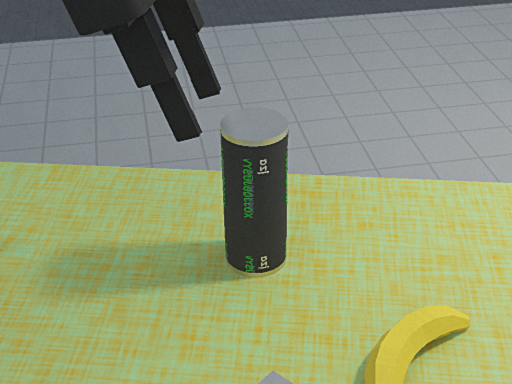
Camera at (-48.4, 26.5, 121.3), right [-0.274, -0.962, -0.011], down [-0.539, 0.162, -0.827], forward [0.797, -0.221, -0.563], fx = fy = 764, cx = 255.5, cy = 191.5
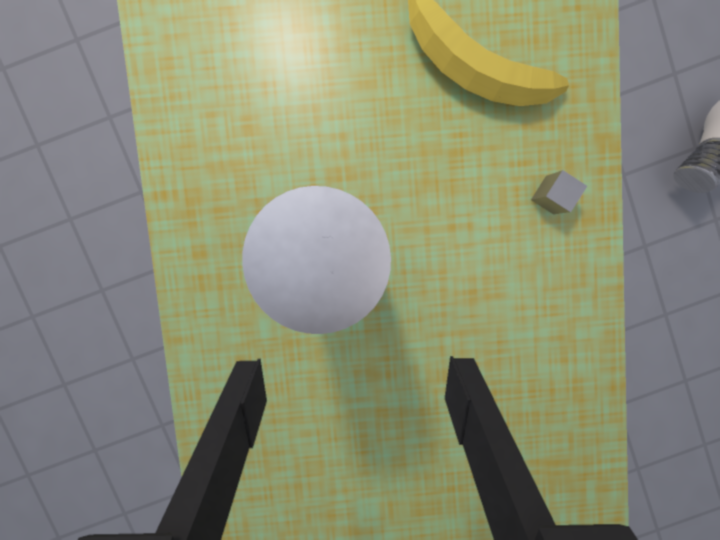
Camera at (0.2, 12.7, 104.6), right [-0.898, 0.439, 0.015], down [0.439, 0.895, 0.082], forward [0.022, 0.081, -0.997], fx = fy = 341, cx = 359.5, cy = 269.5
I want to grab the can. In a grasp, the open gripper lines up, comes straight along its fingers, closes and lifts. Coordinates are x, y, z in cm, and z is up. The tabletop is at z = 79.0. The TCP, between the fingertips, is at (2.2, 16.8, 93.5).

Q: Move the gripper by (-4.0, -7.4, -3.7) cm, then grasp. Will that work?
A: No
